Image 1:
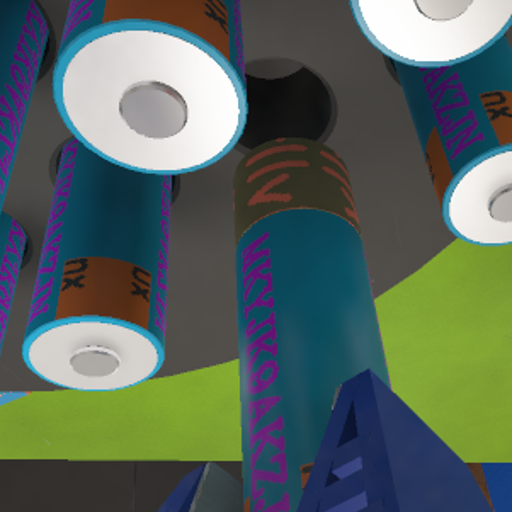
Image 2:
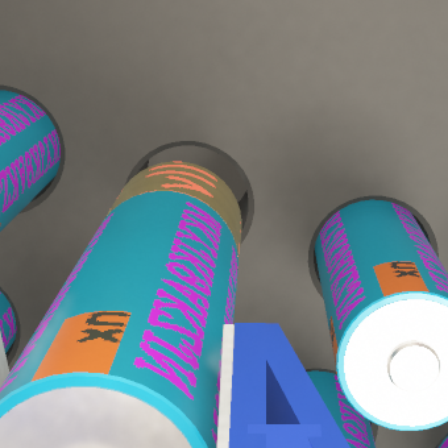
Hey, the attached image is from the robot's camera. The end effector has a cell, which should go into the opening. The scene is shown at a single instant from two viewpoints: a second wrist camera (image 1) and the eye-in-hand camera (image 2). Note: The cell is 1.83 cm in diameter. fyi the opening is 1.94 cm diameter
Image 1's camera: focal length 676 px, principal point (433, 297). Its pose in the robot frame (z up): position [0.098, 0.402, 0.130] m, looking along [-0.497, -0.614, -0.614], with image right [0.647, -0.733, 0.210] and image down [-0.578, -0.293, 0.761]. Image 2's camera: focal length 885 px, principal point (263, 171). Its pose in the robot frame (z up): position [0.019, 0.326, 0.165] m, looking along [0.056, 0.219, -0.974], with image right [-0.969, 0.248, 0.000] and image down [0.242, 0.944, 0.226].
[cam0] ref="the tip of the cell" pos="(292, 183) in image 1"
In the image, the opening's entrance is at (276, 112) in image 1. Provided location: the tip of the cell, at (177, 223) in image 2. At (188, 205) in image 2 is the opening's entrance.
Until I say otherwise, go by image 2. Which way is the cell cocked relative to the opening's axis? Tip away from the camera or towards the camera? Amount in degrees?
Towards, 1 degree
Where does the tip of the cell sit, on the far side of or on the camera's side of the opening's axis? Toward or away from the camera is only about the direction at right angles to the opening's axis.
Camera's side
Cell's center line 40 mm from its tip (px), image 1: (317, 393)
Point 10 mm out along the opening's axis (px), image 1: (280, 149)
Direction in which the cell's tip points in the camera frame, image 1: [-0.21, -0.76, 0.62]
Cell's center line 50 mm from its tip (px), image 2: (121, 391)
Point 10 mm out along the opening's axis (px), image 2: (182, 223)
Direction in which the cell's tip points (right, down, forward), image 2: [0.00, -0.24, 0.97]
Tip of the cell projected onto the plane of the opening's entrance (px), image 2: (187, 193)
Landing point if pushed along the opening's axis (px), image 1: (284, 119)
